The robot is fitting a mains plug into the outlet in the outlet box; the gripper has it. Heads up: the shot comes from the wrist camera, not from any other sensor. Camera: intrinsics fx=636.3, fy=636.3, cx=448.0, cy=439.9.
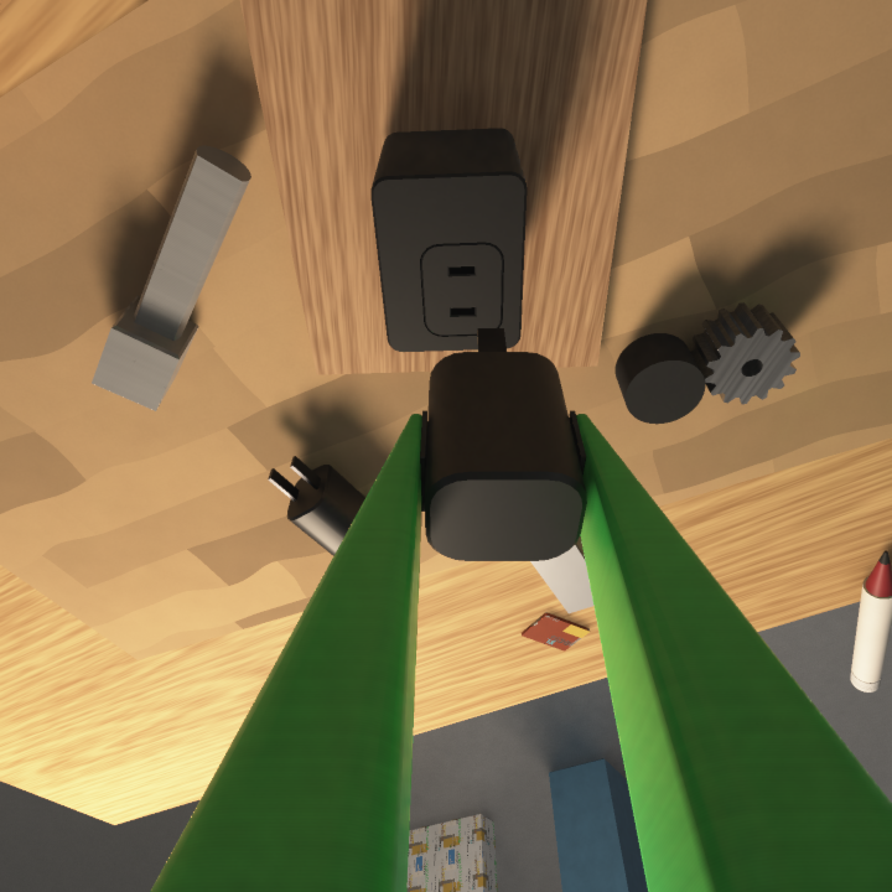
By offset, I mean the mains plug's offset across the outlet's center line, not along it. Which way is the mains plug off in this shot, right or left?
It's off to the right.
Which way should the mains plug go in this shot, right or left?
It should go left.
